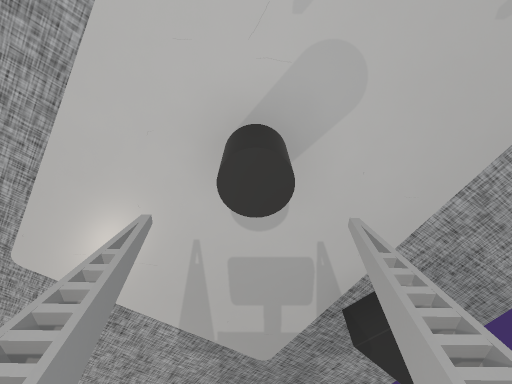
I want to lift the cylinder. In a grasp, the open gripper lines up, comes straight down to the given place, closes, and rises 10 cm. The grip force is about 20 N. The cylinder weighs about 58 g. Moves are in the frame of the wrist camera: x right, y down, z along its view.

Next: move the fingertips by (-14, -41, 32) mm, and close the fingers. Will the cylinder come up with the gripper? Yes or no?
No

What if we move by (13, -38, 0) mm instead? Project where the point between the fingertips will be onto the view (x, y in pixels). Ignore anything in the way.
(278, 136)

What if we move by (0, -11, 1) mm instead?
(250, 195)
